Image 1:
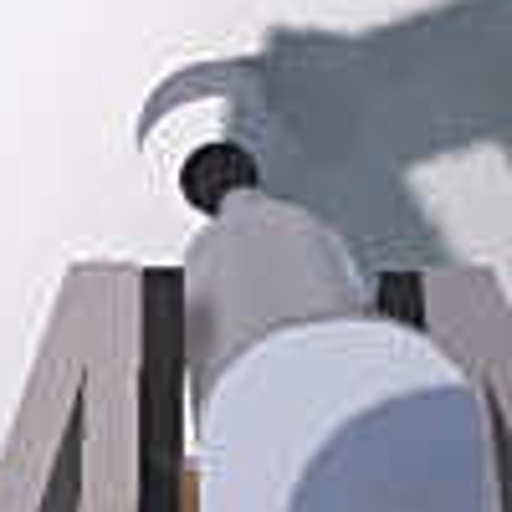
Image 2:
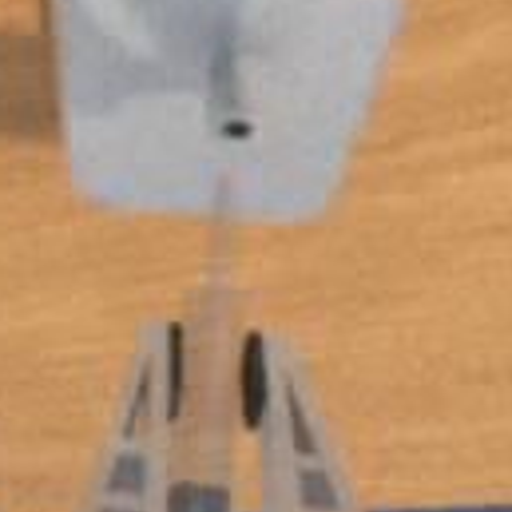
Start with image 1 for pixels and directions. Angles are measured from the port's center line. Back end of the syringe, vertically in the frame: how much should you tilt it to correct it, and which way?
3°, down

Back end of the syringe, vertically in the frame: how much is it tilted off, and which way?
3°, up

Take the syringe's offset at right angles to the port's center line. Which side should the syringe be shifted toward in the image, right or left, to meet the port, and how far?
Left, 2 mm

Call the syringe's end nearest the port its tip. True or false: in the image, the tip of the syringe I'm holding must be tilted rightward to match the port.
True

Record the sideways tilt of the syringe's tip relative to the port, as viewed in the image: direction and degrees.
Left, 2°

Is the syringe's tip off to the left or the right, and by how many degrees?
The left, 2°
